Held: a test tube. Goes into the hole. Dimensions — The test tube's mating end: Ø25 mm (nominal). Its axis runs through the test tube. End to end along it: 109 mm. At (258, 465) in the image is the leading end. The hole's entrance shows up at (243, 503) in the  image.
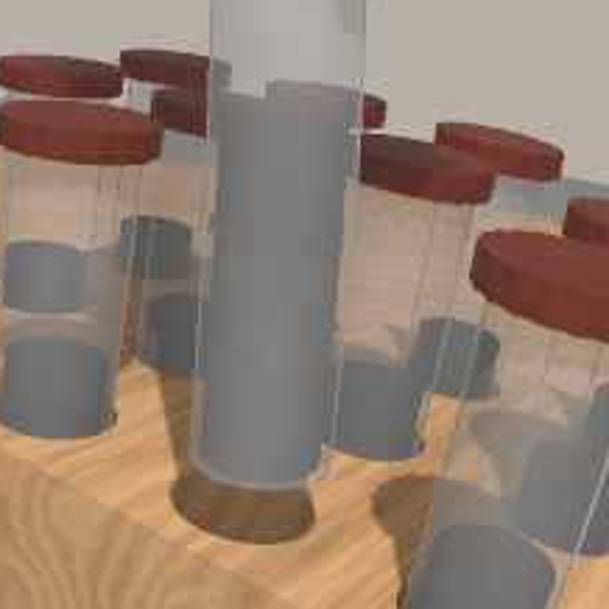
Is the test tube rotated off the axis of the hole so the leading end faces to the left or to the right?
right
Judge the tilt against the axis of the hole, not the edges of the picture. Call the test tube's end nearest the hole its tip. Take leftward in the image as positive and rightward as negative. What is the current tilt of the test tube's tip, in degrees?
-5°
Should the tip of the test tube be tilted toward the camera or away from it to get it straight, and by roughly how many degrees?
Away from the camera, 4°
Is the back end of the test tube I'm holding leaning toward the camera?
No.
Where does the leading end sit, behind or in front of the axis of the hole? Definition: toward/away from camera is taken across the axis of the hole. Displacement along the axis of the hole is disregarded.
in front
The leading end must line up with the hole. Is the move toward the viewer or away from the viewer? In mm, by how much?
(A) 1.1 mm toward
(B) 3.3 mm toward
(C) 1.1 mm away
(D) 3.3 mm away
D
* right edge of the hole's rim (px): (316, 518)
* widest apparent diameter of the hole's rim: 149 px
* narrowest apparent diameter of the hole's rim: 73 px
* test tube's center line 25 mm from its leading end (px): (271, 327)
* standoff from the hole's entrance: 9.8 mm
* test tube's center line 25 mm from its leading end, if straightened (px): (284, 332)
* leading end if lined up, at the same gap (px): (252, 455)
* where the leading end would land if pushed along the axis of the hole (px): (248, 513)
